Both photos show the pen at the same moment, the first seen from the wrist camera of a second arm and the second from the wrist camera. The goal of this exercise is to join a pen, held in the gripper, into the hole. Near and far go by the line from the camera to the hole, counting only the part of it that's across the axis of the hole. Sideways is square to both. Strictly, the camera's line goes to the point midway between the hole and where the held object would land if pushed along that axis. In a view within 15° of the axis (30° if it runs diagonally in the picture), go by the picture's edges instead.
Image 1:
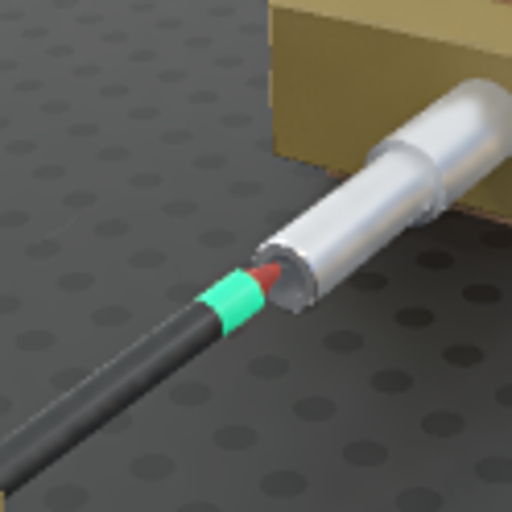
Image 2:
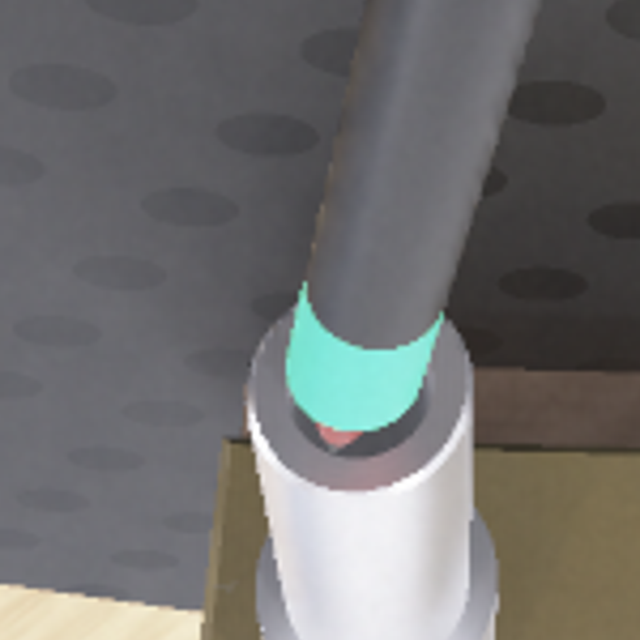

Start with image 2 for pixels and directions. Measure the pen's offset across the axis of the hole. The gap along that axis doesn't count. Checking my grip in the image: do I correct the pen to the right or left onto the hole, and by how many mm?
Right, 1.8 mm
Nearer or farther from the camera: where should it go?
farther
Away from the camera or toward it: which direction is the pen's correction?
Away from the camera.
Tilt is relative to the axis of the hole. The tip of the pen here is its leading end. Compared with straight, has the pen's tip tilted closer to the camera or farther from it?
Closer to the camera.
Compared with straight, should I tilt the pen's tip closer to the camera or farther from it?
Farther from the camera.
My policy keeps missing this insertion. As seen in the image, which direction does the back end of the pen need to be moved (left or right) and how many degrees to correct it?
Left, 9 degrees
